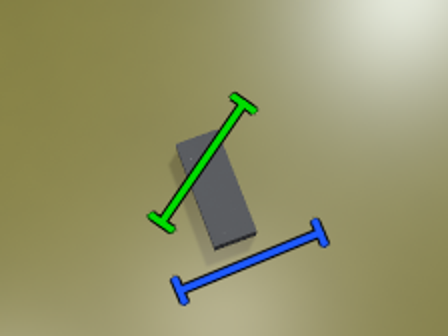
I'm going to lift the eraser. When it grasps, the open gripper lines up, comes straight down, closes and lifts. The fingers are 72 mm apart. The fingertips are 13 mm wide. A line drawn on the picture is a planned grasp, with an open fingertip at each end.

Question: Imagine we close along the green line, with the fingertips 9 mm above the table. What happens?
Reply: It's held firmly, and lifts cleanly.
